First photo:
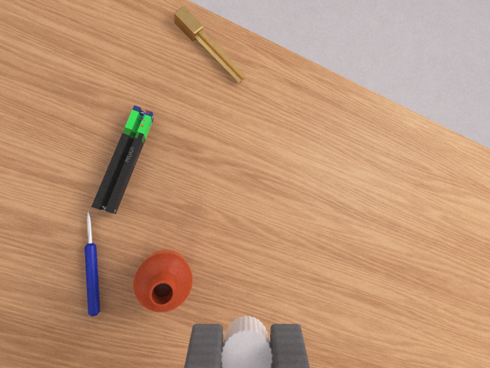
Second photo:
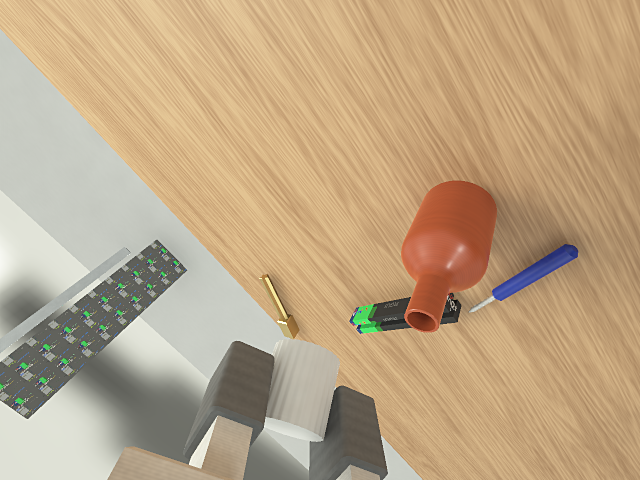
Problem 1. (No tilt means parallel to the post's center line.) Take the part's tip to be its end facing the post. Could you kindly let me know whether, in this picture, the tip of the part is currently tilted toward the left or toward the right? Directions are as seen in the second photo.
The tip is tilted toward the left.
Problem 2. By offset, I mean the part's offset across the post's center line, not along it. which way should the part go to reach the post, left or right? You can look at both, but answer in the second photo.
right
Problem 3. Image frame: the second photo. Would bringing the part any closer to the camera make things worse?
Yes
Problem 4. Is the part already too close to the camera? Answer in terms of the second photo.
Yes
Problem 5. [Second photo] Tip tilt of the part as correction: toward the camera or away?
As correction, the tip should be tilted 6° away from the camera.
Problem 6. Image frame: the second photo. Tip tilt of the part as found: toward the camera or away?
As found, the tip is tilted 6° toward the camera.
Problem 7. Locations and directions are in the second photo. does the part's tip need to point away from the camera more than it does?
yes
